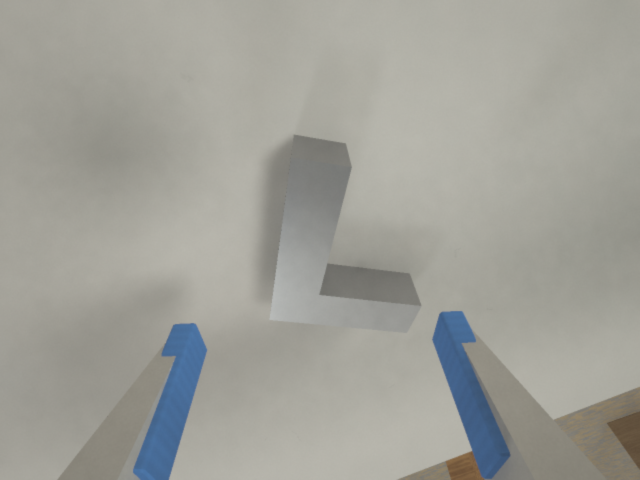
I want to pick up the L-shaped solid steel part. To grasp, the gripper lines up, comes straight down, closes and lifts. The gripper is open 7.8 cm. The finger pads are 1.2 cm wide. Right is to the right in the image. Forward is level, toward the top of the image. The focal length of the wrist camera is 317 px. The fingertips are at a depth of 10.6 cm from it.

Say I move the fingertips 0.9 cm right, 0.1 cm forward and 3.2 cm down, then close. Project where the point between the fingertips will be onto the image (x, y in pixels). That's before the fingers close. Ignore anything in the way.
(338, 265)

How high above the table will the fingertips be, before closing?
1.2 cm

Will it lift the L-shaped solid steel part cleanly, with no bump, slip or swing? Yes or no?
Yes
